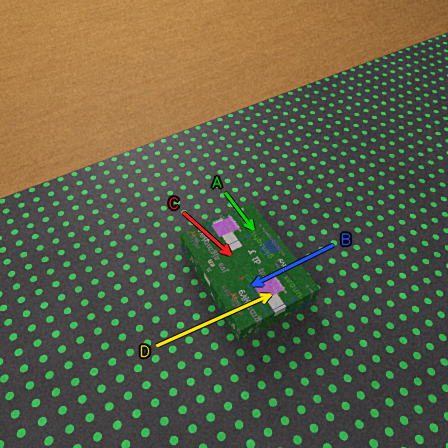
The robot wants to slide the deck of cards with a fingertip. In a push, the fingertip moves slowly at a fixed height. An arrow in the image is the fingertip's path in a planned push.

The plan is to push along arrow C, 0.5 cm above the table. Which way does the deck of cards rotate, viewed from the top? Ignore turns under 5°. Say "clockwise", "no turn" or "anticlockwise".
no turn
